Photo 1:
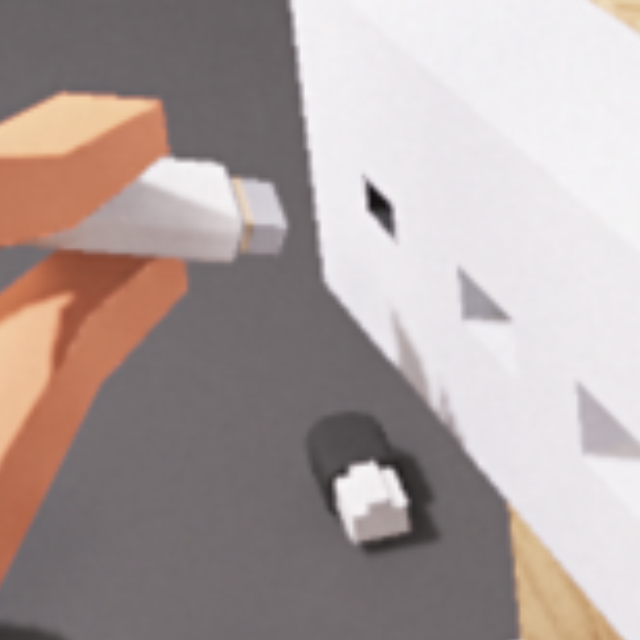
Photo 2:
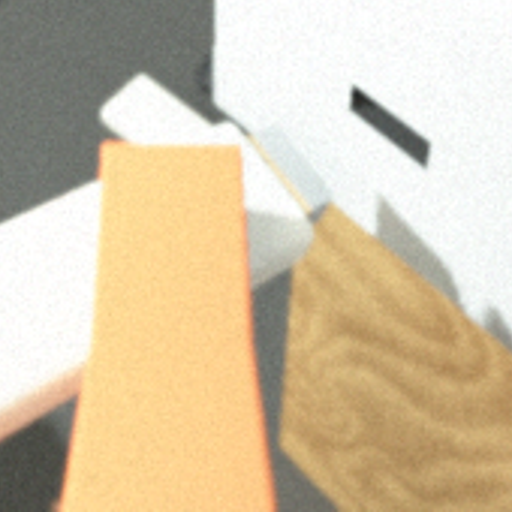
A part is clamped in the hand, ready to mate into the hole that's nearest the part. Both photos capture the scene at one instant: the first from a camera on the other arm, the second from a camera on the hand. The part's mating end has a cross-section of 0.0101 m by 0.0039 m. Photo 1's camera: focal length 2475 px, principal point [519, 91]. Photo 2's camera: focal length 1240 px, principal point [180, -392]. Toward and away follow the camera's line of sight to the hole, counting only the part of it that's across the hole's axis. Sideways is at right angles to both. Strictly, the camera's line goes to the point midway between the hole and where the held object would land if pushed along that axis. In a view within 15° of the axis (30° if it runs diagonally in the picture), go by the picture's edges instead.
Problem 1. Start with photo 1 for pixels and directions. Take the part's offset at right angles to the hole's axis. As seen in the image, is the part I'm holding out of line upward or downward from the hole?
upward

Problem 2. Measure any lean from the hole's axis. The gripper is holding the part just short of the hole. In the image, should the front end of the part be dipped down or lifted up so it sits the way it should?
up

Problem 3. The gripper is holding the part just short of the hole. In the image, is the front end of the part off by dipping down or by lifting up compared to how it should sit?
down

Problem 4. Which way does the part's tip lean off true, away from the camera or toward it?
Away

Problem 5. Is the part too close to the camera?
No.

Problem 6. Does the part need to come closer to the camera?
Yes.
